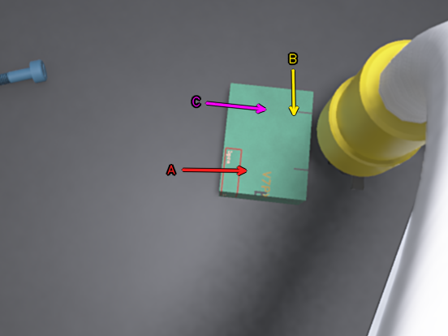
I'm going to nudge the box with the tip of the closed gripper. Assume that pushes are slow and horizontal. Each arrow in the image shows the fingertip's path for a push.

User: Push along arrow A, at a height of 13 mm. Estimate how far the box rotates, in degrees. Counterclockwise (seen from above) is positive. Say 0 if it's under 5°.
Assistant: 9

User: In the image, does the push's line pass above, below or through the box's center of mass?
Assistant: Below it

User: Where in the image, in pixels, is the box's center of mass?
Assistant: (265, 145)
